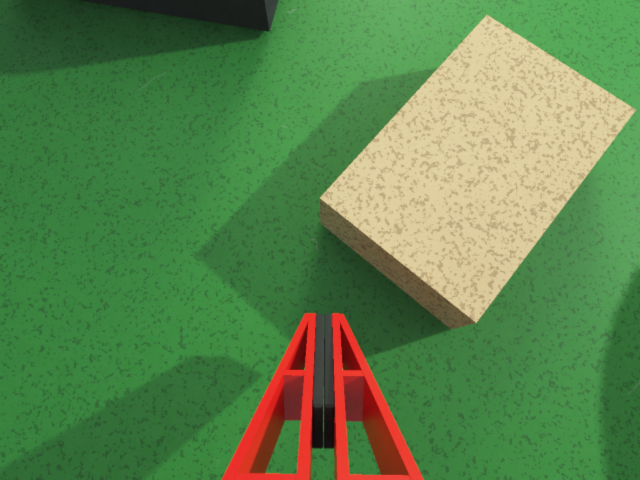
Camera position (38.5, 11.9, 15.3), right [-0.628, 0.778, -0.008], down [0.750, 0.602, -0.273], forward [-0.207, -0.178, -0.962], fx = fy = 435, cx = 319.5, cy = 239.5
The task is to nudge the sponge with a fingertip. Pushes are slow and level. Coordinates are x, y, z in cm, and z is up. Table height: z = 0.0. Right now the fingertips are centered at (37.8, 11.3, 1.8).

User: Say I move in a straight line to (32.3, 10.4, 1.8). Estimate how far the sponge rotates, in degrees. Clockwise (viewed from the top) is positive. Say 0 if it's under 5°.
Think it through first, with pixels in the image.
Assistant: The push goes from (323, 331) to (405, 182).
In the image, it goes mostly up.
The center of mass is at (469, 169). Projected to the push's height, it's at (474, 162).
The push's line passes left of the center of mass.
Pushing up, left of the center of mass, turns it clockwise.
Answer: 12
